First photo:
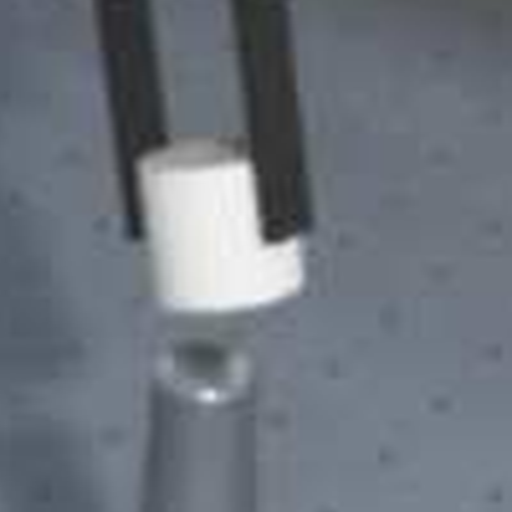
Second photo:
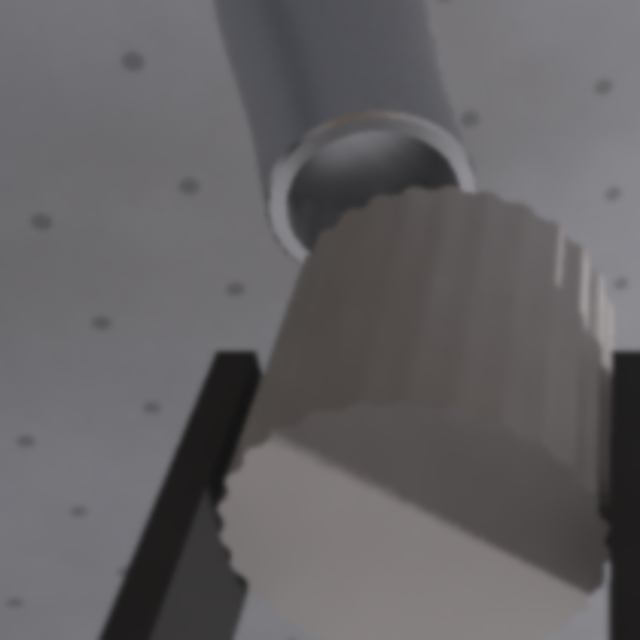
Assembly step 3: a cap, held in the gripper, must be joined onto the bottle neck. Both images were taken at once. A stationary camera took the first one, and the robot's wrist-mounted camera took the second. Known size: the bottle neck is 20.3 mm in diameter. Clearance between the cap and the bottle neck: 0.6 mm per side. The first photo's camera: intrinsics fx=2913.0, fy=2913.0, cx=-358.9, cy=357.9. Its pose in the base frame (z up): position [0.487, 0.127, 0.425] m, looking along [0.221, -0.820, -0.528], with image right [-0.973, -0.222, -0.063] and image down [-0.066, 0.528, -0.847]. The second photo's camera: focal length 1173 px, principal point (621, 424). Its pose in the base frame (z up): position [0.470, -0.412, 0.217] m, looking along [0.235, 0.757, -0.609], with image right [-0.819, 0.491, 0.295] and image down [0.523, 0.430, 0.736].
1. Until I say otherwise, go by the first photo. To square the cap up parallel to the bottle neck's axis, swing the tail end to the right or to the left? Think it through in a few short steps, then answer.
Leading end at (228, 290)
20 mm back along its center line: (214, 185)
If it were straight, that would be at (232, 195)
The difference has a component of 18.8 px to the left
At about 5.59 px/mm, that's 18.8 / 5.59 = 3.4 mm
Its tail end leans asin(3.4 / 20) = 10° that way, so its leading end points to the right
=> Right
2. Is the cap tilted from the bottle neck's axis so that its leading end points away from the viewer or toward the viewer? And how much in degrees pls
16° toward
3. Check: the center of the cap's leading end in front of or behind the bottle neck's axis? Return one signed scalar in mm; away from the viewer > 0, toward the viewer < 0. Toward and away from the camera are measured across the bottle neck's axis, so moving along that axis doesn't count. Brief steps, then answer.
The first photo: leading end at (228, 290), bottle neck at (205, 367)
The second photo: leading end at (455, 323), bottle neck at (375, 204)
Let g be the gap along the axis, d the offset away from the first photo's camera, and s the offset to the right in the first photo
s ≈ 3.5 mm
In the first photo it looks 14.4 mm out along the axis: 0.85 g + 0.53 d = 14.4
In the second photo it looks 11.3 mm out along the axis: 0.63 g - 0.67 d - 0.39 s = 11.3
Solving: g = 18.1 mm, d = -1.9 mm
=> -1.9
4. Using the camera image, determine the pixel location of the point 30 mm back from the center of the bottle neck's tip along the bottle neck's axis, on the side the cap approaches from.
(211, 229)
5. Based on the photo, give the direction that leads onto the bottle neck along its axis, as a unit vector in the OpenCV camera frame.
[0.06, 0.85, 0.53]
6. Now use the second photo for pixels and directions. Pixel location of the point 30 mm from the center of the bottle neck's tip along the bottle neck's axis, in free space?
(437, 437)
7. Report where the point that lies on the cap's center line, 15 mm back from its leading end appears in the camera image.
(435, 441)
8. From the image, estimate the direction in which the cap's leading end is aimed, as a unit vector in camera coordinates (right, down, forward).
[0.00, -0.67, 0.74]
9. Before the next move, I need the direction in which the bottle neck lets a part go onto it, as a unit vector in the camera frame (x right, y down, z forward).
[-0.30, -0.74, 0.61]
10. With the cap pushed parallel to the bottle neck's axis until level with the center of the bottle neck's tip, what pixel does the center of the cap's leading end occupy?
(416, 194)
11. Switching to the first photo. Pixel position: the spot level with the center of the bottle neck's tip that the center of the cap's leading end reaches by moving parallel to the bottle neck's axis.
(223, 373)
